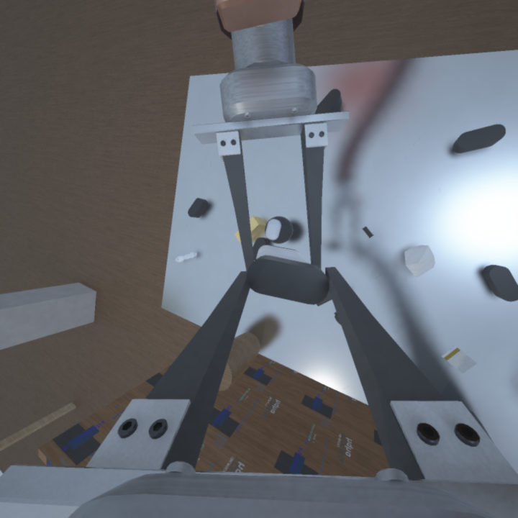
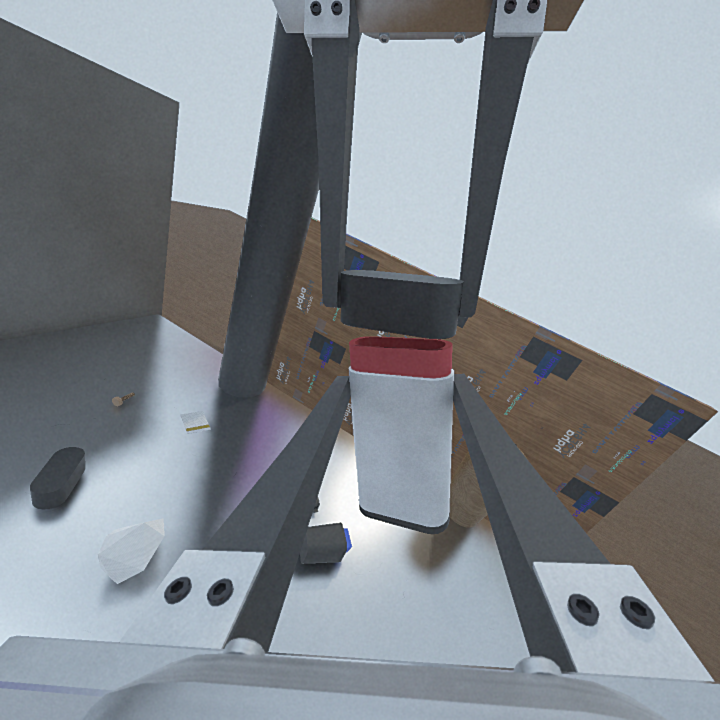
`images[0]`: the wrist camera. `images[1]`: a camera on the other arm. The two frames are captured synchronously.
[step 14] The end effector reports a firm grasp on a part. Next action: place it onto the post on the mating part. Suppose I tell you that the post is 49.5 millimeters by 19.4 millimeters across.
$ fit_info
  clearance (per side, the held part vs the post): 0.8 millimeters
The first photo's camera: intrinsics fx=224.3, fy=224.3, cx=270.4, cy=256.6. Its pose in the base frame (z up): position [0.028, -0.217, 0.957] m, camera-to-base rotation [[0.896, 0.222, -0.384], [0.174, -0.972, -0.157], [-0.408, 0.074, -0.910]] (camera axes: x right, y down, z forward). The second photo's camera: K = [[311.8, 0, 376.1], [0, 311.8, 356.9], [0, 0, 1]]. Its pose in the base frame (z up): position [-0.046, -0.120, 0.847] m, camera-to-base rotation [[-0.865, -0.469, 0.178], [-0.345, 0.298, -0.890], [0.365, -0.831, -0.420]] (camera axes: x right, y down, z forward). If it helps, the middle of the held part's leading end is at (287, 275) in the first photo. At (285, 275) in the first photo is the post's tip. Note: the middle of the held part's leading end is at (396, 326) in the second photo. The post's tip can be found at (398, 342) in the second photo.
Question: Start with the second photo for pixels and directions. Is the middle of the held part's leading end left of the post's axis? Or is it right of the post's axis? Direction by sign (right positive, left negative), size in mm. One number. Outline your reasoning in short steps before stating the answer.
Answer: Leading end at (396, 326), post at (398, 342)
Gap along the axis ≈ 8.6 mm
Pushed straight on, it lands at (396, 344)
Its miss has a component of 2.2 px left
Scale that way ≈ 2.14 px/mm
Offset = 2.2 / 2.14 = 1.0 mm
Answer: -1.0

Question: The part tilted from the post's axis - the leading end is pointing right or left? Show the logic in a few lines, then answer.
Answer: Leading end at (396, 326)
20 mm back along its center line: (399, 281)
If it were straight, that would be at (395, 281)
The difference has a component of 4.4 px right
At about 2.3 px/mm, that's 4.4 / 2.3 = 1.9 mm
Its rear end leans asin(1.9 / 20) = 5° that way, so its leading end points left
Answer: left

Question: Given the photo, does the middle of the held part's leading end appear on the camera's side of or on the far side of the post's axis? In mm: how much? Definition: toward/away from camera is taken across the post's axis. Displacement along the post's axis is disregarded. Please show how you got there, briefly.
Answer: The second photo: leading end at (396, 326), post at (398, 342)
The first photo: leading end at (287, 275), post at (285, 275)
Let g be the gap along the axis, d the offset away from the second photo's camera, and s the offset to the right in the second photo
s ≈ -1.0 mm
In the second photo it looks 7.6 mm out along the axis: 0.97 g + 0.26 d = 7.6
In the first photo it looks -0.1 mm out along the axis: 0.26 g + 0.95 d - 0.2 s = -0.1
Solving: g = 8.5 mm, d = -2.7 mm
Answer: 2.7 mm to the camera's side

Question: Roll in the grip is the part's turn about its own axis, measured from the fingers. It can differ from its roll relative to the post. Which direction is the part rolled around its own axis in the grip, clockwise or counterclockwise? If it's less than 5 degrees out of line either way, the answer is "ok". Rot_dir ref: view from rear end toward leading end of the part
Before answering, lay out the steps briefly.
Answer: Across its leading end, its midline runs from (344, 318) to (455, 334)
Square in the fingers, that would run from (339, 321) to (455, 330)
So it's rolled about 15° clockwise
Answer: clockwise

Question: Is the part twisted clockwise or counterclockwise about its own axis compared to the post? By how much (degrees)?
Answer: 1 degree clockwise

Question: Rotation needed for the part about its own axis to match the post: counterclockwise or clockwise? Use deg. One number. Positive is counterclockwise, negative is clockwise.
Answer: +1

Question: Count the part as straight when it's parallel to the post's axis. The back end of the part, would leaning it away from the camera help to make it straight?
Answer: Yes

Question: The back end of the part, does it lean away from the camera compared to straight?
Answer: No

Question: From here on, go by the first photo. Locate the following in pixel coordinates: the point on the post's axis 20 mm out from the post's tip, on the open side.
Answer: (288, 282)

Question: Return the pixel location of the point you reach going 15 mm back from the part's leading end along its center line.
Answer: (287, 279)

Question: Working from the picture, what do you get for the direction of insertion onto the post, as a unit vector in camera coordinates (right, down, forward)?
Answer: [-0.02, -0.16, 0.99]

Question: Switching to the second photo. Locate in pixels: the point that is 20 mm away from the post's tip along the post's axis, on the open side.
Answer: (397, 300)

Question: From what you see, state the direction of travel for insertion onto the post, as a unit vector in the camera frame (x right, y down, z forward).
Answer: [0.04, 0.95, 0.30]

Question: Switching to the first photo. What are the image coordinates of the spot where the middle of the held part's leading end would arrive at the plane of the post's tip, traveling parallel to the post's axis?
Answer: (286, 272)

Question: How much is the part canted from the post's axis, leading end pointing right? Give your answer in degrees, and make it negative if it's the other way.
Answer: +6

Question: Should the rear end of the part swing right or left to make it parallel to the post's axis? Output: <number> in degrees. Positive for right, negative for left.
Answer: +6
